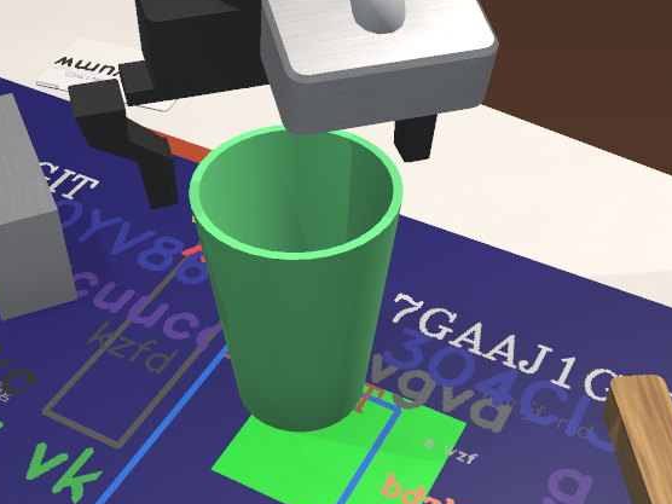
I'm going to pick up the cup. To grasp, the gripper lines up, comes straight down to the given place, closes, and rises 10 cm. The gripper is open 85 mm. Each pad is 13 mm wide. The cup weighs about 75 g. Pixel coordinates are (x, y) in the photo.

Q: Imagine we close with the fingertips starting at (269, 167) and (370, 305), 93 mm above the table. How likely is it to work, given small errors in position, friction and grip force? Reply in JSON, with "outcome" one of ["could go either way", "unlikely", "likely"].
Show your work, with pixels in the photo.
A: Way in: a finger hits the cup at (281, 130).
Answer: {"outcome": "unlikely"}
